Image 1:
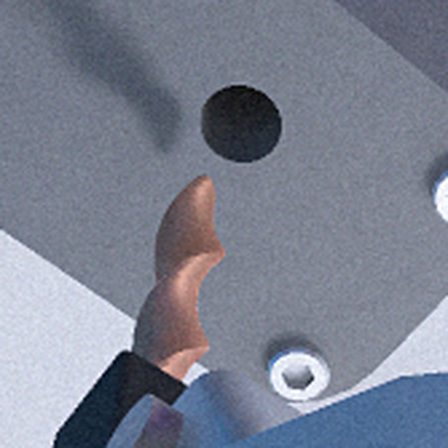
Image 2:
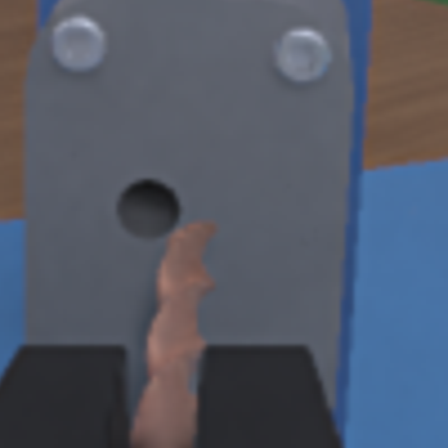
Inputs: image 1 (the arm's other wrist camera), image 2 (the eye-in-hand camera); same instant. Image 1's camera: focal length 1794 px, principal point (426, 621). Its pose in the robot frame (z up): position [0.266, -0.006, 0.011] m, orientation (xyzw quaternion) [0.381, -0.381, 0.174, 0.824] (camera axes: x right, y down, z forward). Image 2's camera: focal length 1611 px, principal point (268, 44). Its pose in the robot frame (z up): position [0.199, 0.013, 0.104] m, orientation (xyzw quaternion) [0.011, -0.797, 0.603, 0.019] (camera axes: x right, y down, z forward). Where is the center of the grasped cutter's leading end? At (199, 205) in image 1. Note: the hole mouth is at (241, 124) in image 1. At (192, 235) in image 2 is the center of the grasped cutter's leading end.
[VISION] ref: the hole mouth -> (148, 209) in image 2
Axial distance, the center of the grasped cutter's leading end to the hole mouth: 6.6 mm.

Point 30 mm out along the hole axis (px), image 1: (212, 305)
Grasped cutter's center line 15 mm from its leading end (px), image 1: (179, 299)
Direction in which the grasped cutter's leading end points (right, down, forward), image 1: [0.00, -0.65, 0.76]
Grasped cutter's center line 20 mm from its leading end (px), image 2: (181, 322)
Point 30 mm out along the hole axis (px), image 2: (115, 338)
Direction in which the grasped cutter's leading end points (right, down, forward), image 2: [0.00, -0.27, 0.96]
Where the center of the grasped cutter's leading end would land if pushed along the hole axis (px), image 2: (196, 211)
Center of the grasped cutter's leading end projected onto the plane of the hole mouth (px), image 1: (205, 169)

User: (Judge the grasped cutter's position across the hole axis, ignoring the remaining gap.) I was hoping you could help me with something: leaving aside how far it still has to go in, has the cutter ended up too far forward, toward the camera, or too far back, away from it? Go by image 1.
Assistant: back

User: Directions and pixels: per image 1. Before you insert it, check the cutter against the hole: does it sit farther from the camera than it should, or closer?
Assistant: Farther

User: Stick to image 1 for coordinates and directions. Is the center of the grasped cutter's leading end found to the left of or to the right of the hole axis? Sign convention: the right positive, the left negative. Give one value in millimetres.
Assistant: -2.2

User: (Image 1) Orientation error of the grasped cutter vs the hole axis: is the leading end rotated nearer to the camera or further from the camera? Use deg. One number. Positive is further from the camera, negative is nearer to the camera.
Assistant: -1.2
